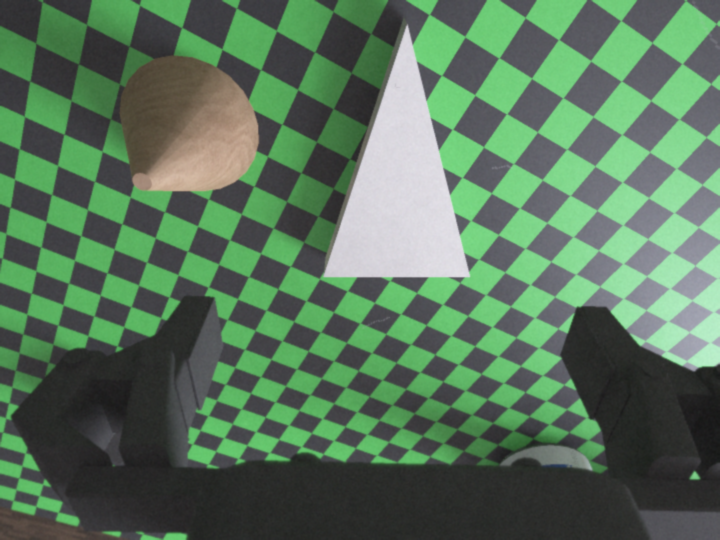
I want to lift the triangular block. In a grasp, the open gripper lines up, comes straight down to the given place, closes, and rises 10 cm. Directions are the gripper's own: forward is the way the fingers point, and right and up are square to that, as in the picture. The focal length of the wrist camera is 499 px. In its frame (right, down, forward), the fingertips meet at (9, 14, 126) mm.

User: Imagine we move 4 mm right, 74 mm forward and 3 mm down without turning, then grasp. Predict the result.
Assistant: It's held firmly, and lifts cleanly.

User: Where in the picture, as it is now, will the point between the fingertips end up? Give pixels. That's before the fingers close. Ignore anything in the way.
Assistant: (394, 205)

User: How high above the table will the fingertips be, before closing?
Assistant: 4 mm

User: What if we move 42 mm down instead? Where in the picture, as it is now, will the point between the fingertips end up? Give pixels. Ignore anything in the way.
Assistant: (385, 433)

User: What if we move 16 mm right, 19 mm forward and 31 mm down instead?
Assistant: (436, 362)

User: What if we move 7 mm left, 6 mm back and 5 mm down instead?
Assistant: (367, 359)

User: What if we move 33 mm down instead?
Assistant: (386, 413)

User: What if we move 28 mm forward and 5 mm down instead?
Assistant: (388, 278)

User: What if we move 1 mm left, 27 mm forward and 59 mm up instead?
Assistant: (399, 56)

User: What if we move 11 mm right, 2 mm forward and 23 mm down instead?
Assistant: (425, 386)
